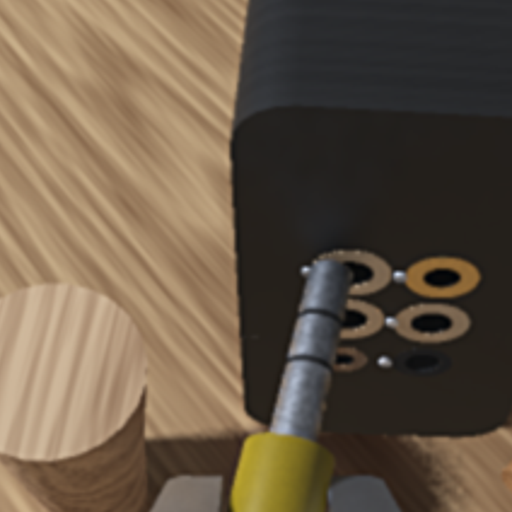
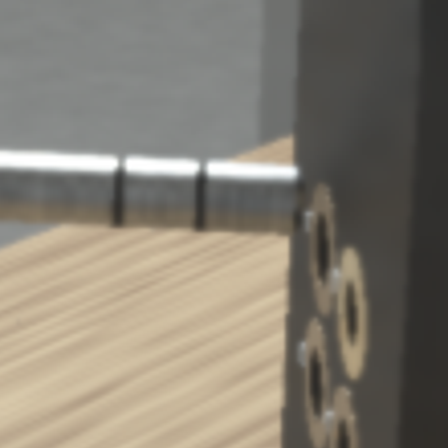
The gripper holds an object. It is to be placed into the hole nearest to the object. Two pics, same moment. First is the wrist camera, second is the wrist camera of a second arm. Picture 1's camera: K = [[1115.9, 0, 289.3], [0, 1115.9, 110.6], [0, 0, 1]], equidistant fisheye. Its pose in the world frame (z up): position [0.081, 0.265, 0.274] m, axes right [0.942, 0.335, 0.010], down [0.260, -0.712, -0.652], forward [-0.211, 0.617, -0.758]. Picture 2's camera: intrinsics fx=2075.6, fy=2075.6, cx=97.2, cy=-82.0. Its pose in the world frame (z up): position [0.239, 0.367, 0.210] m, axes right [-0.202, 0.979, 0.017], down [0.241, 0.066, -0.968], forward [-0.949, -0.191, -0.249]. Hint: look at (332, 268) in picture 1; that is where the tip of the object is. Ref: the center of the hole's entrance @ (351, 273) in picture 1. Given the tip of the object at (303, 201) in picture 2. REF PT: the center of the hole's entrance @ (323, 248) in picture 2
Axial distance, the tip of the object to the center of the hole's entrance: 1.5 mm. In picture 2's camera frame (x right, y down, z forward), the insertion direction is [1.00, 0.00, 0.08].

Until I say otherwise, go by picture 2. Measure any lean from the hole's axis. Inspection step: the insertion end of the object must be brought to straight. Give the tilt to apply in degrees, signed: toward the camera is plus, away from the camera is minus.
-8°
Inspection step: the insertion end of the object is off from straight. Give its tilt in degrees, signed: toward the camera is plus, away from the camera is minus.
8°
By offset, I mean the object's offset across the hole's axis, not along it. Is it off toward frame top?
Yes
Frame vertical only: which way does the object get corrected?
Toward the bottom
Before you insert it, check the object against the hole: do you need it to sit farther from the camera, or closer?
Closer
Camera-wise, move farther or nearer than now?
Nearer
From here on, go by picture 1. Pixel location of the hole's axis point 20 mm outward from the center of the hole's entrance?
(346, 393)
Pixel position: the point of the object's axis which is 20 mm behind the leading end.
(304, 388)
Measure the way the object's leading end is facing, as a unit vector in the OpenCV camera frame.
[0.21, -0.74, 0.64]
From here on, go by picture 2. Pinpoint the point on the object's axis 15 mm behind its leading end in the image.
(141, 194)
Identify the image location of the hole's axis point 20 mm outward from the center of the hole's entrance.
(105, 252)
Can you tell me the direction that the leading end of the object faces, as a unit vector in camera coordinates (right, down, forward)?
[1.00, 0.04, -0.06]
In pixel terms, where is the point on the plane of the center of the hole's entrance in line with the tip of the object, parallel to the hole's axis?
(319, 201)
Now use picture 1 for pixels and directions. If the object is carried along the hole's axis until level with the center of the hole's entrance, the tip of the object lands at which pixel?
(332, 259)
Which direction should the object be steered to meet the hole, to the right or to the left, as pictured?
It should be steered to the right.
